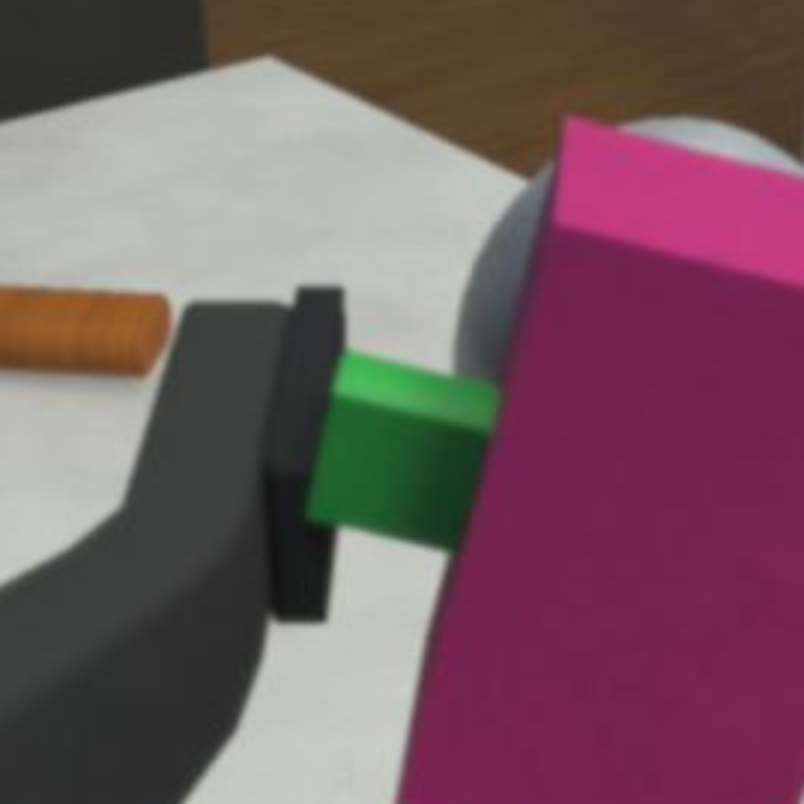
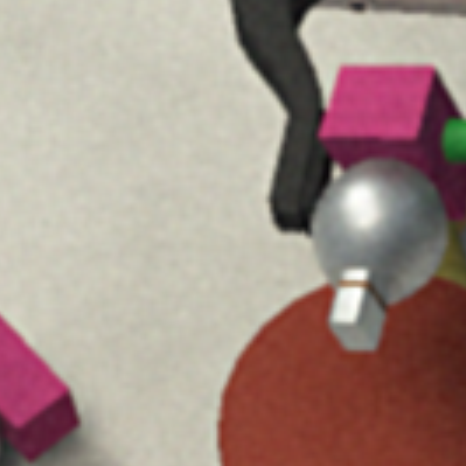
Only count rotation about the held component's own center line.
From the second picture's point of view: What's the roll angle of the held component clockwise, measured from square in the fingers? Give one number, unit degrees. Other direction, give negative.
-13

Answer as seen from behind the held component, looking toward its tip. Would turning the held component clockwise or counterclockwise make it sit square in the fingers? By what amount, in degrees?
Counterclockwise, 13 deg

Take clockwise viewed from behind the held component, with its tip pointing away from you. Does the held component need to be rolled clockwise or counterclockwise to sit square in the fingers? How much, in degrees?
Counterclockwise, 13 deg
